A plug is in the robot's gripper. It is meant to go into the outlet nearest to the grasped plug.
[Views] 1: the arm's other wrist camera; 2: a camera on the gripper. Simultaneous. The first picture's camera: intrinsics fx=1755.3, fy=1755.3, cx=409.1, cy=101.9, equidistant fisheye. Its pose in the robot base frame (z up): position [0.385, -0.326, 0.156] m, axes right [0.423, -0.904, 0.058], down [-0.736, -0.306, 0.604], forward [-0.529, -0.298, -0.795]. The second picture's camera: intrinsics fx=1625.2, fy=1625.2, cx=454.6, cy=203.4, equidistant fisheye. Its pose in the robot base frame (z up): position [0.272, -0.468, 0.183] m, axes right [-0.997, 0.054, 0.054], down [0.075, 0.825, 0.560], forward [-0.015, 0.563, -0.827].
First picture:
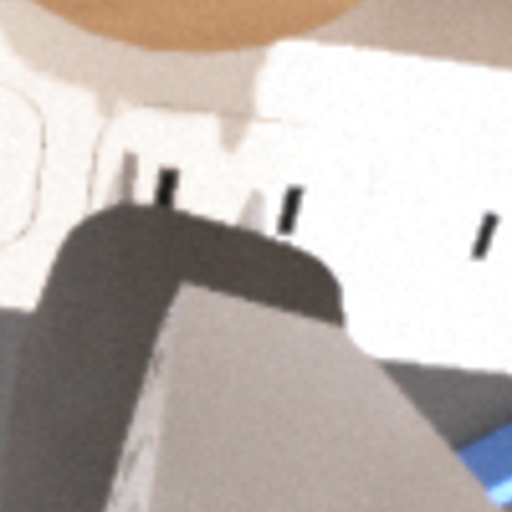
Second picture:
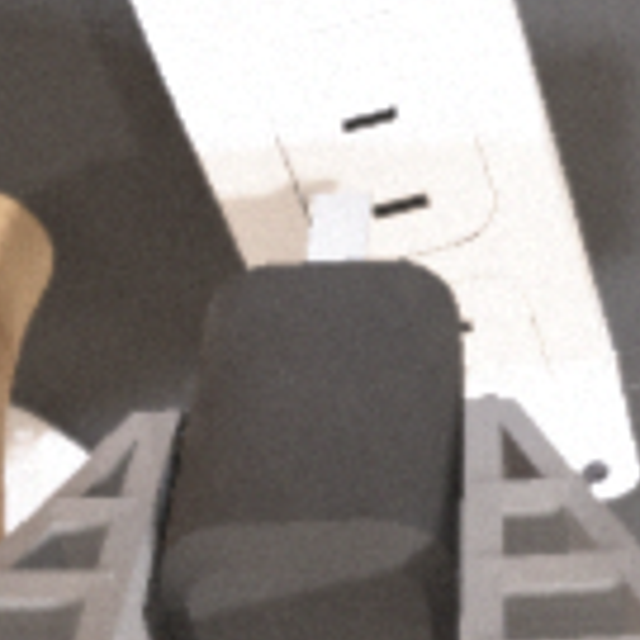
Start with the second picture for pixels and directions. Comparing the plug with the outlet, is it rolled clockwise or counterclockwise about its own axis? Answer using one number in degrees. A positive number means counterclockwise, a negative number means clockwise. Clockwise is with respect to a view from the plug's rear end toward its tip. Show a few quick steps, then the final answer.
Across its tip, its midline runs from [323, 243] to [377, 239]
Matched to the outlet, that would run from [324, 247] to [376, 235]
So it's rolled about 11° clockwise
So: -11
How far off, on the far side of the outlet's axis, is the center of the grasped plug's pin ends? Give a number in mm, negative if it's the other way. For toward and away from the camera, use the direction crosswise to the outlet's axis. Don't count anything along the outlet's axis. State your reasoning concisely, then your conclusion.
The second picture: tip at [350, 241], outlet at [385, 163]
The first picture: tip at [184, 193], outlet at [228, 202]
Let g be the gap along the axis, d the offset away from the second picture's camera, and s the offset to the right in the second picture
s ≈ -4.3 mm
In the second picture it looks 8.9 mm out along the axis: 0.54 g + 0.84 d + 0.02 s = 8.9
In the first picture it looks -0.7 mm out along the axis: 0.65 g - 0.31 d + 0.7 s = -0.7
Solving: g = 6.6 mm, d = 6.4 mm
So: +6.4
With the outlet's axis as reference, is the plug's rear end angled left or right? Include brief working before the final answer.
Tip at [350, 241]
50 mm back along its center line: [321, 557]
If it were straight, that would be at [352, 553]
The difference has a component of 31.2 px left
At about 10.78 px/mm, that's 31.2 / 10.78 = 2.9 mm
Its rear end leans asin(2.9 / 50) = 3° that way, so its tip points right
So: left
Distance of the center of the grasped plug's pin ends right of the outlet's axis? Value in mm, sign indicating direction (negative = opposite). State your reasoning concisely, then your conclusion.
Tip at [350, 241], outlet at [385, 163]
Gap along the axis ≈ 6.6 mm
Pushed straight in, it lands at [350, 209]
Its miss has a component of 36.1 px left
Scale that way ≈ 8.41 px/mm
Offset = 36.1 / 8.41 = 4.3 mm
So: -4.3
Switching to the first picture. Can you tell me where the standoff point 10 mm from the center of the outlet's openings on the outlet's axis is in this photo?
[225, 269]
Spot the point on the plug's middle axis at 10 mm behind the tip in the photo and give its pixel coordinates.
[181, 259]
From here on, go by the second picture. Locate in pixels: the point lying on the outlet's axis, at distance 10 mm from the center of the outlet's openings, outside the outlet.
[387, 211]
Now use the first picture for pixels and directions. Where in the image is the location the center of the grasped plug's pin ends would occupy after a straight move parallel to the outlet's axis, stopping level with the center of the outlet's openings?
[187, 149]
